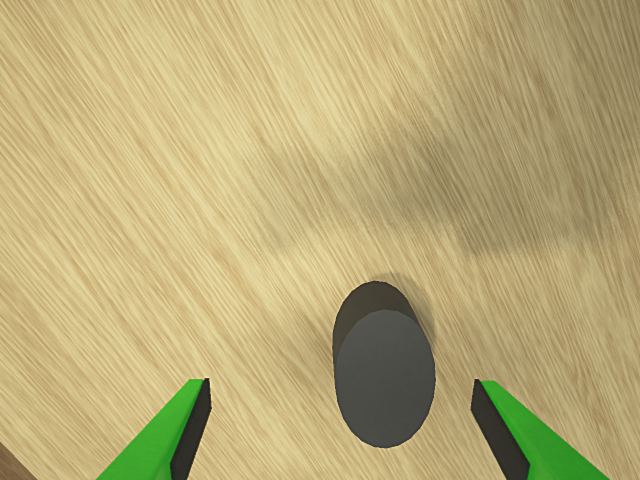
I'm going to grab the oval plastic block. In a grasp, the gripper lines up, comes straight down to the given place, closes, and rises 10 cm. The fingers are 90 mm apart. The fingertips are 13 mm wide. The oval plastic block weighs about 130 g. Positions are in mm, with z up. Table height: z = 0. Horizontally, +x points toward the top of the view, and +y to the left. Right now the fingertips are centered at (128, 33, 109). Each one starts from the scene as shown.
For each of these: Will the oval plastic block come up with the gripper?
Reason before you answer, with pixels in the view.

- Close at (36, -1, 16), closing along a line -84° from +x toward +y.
Open fingertips: (312, 428) and (456, 414)
Their height above the table: 16 mm
Way in: clear.
The fingers overlap it by 21 mm from their tips.
They meet a corner or a slope.
That's too steep for friction to hold.
Answer: No.

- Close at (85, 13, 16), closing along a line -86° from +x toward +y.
Open fingertips: (288, 357) and (441, 347)
Their height above the table: 16 mm
Way in: clear.
The fingers overlap it by 21 mm from their tips.
Width at the pads: 54 mm
Once gripped, the pads press on it head-on.
Weight: about 130 g
Center of mass: (380, 363), 6 mm horizontally from the middle of where it's gripped
The pads can hold that.
Answer: Yes.
